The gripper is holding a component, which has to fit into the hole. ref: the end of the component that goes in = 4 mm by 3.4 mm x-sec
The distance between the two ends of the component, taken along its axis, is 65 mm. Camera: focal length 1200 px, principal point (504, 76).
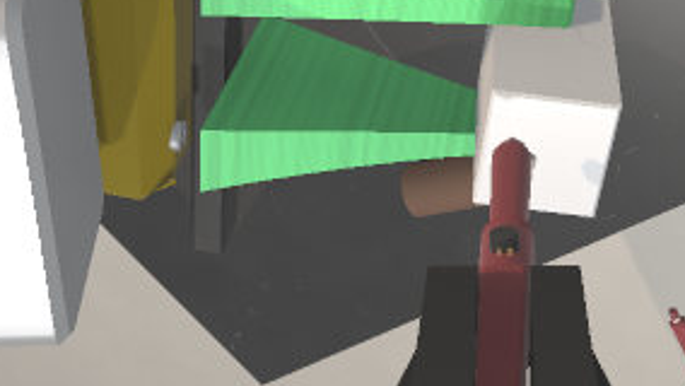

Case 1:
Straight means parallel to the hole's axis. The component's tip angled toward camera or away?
away

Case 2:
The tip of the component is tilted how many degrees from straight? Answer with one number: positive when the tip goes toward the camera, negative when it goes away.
-15°

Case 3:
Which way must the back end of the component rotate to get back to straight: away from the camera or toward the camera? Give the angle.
Away from the camera, 15°

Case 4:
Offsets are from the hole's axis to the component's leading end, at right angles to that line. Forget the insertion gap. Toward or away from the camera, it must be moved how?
Away from the camera

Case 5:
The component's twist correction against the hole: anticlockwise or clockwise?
The twist correction is clockwise.

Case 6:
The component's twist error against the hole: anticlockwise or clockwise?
The twist error is anticlockwise.

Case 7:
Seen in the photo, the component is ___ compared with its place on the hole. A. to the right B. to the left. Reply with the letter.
B

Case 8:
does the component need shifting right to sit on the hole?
yes
